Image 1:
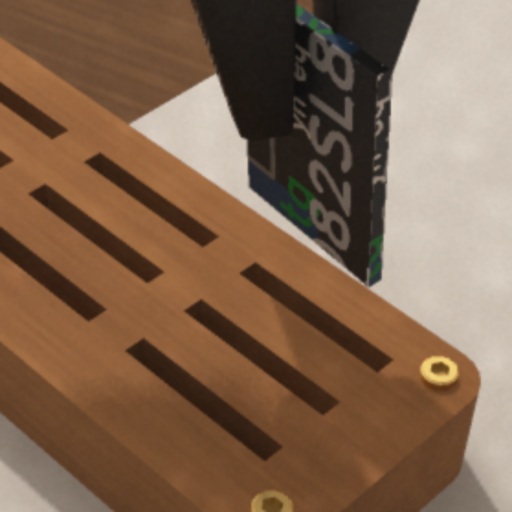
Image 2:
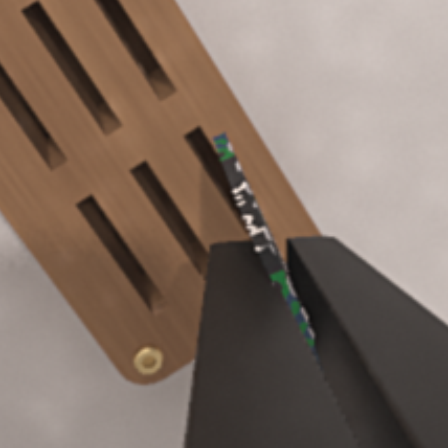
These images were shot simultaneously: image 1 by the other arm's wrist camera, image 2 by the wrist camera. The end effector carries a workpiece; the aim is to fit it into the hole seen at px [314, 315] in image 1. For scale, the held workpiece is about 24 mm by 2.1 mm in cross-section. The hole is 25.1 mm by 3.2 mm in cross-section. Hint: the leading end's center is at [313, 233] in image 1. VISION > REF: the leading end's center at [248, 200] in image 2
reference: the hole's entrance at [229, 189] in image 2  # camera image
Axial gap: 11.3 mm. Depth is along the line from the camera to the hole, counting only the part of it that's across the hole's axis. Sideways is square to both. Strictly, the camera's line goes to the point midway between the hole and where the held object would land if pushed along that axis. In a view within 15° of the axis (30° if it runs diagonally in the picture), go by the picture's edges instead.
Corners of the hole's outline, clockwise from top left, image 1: [238, 273], [255, 262], [394, 359], [377, 372]
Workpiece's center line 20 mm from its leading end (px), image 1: [312, 108]
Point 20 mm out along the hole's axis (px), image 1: [324, 200]
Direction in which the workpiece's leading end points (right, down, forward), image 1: [0.01, 0.65, 0.76]
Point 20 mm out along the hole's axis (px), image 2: [262, 252]
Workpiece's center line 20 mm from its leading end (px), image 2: [278, 272]
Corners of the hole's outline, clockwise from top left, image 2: [182, 136], [199, 125], [273, 240], [257, 250]
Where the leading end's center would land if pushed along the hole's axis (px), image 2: [230, 168]
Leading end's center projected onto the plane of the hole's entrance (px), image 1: [308, 295]
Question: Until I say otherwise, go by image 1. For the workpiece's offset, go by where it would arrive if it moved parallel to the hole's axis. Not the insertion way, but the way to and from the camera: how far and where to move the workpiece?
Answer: 3.6 mm closer to the camera
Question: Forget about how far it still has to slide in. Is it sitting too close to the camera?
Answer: No
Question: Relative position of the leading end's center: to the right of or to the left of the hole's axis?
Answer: Left
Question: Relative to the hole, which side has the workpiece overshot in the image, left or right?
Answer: Left
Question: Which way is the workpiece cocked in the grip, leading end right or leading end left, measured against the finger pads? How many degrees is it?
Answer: 0°
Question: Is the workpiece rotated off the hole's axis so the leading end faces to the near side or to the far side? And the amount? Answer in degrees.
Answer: 2° to the far side
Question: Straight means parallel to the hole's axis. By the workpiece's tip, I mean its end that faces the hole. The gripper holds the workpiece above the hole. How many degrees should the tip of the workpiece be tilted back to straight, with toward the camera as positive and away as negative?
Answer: +2°
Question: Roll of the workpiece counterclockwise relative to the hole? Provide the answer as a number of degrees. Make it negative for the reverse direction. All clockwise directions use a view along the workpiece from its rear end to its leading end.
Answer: -7
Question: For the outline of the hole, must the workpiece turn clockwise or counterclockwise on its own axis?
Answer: Counterclockwise
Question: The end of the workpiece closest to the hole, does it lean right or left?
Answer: It leans right.
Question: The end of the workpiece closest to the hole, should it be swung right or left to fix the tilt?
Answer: It should be swung left.
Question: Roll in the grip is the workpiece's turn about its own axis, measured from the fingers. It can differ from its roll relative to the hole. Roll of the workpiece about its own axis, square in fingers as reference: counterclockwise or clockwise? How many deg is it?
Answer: 23° counterclockwise
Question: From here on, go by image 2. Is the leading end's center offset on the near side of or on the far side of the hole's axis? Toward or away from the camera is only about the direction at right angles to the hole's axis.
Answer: Near side
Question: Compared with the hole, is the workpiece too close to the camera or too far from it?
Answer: Too close
